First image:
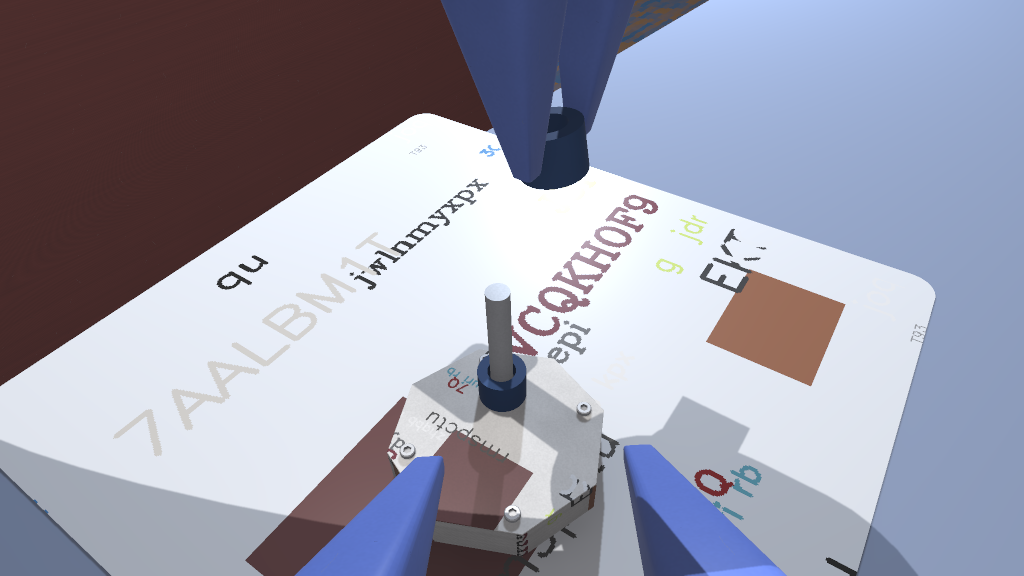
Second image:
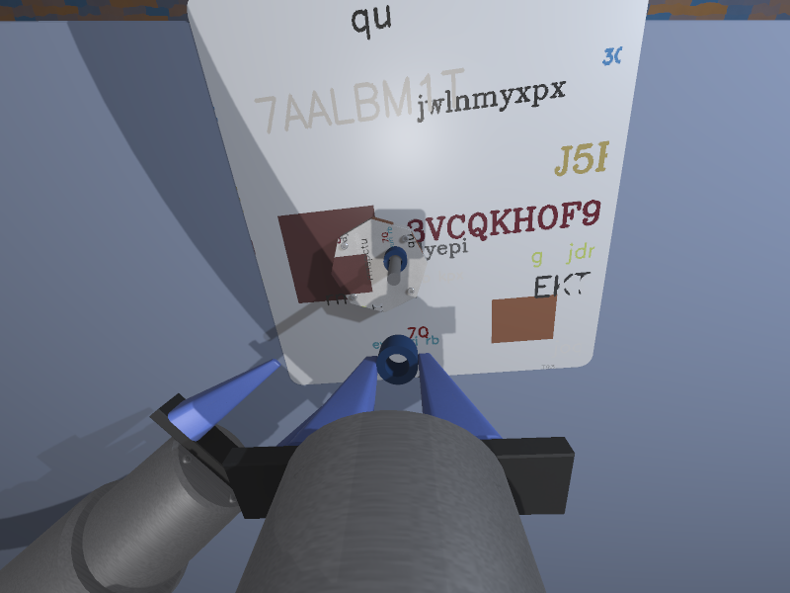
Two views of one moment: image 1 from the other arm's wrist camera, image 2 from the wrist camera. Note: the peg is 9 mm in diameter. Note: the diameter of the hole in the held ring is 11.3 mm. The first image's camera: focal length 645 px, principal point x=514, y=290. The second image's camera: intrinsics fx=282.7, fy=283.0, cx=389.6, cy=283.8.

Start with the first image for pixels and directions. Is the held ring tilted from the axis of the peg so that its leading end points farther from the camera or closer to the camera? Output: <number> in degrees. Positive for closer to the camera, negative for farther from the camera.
4
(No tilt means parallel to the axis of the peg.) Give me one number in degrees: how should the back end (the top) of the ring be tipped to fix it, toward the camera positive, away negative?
+4°
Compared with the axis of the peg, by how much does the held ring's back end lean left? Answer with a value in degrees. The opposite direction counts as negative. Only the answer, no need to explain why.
9
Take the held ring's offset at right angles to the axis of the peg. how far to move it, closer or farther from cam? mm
farther, 10 mm
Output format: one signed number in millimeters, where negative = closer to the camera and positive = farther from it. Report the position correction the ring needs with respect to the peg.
10
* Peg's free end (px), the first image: x=497, y=291
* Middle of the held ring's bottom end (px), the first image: x=554, y=171
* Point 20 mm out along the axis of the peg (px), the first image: x=495, y=247
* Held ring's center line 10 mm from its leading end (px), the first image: x=549, y=138
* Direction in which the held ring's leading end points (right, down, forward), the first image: [0.17, 0.76, 0.63]
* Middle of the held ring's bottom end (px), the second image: x=398, y=352
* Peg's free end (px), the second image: x=393, y=279
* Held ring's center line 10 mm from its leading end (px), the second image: x=397, y=361
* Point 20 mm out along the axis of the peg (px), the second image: x=392, y=290
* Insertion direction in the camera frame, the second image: [0.04, -0.35, 0.94]
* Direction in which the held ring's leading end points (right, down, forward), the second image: [0.08, -0.19, 0.98]
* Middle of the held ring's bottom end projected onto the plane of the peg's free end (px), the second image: x=399, y=306
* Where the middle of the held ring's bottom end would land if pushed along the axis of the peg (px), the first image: x=550, y=311
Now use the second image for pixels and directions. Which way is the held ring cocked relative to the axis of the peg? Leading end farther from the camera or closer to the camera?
Farther
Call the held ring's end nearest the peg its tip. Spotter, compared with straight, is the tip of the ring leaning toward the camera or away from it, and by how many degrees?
Away from the camera, 9°
